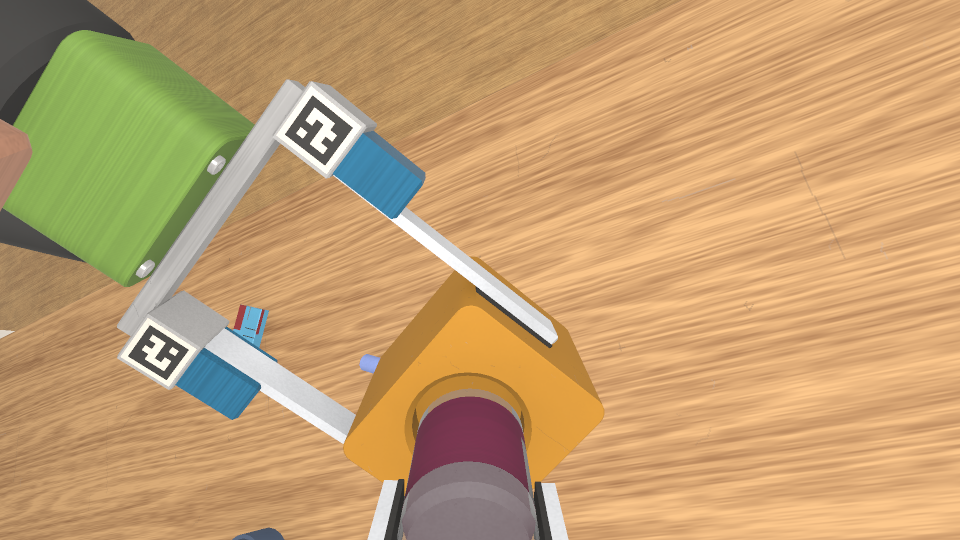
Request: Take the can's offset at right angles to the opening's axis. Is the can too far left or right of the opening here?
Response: right
